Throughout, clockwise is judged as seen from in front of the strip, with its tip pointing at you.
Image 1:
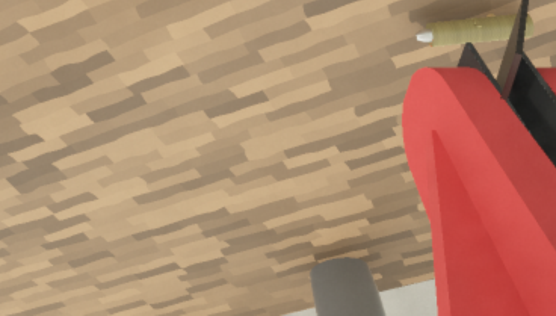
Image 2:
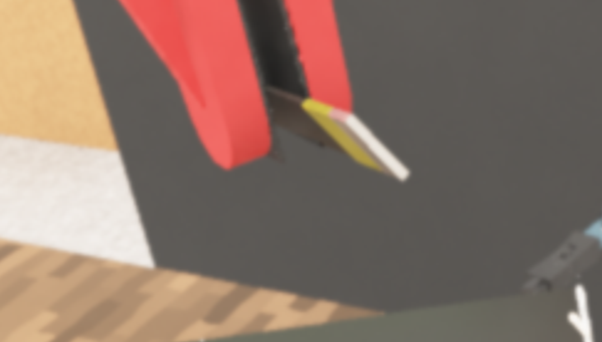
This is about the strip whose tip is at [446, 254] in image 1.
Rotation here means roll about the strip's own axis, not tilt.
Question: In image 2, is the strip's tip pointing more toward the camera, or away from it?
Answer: toward

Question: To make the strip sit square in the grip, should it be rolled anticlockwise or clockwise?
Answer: clockwise

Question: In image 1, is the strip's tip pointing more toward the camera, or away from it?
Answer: away

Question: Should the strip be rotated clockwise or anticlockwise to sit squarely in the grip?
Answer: clockwise
